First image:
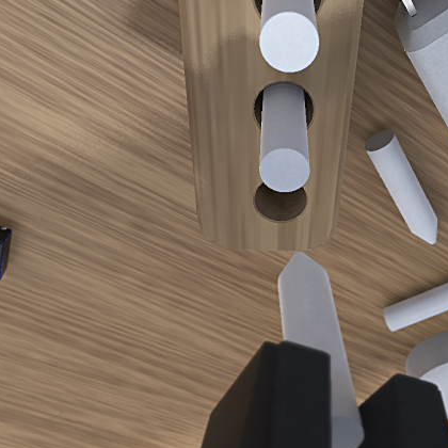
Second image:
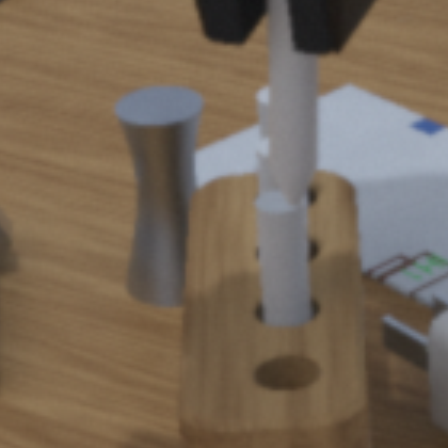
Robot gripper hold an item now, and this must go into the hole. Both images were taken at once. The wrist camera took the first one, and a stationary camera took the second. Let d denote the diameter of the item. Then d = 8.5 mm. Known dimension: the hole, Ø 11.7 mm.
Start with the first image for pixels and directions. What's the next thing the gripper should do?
Swing the item's tail end 4° to the left and 6° away from the viewer, pivoting on its tip. Shift the item 3.4 mm to the left and 7.7 mm away from the viewer. Then slide it straight in.
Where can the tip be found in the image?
(299, 256)
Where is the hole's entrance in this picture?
(280, 200)
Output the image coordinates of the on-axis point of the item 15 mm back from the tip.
(307, 310)
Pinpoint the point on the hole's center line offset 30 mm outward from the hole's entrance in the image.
(281, 294)
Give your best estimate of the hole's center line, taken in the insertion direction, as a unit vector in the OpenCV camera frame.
[-0.05, -0.68, 0.73]
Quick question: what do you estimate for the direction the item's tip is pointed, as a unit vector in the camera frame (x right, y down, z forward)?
[-0.12, -0.59, 0.80]
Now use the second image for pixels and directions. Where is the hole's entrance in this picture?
(287, 371)
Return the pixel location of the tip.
(293, 204)
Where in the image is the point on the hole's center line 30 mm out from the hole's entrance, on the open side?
(275, 218)
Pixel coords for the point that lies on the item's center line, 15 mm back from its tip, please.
(293, 121)
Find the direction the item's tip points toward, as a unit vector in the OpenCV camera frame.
[0.00, 0.94, 0.35]
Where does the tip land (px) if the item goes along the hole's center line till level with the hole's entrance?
(304, 347)
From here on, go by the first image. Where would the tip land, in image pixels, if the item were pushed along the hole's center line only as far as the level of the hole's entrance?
(295, 170)
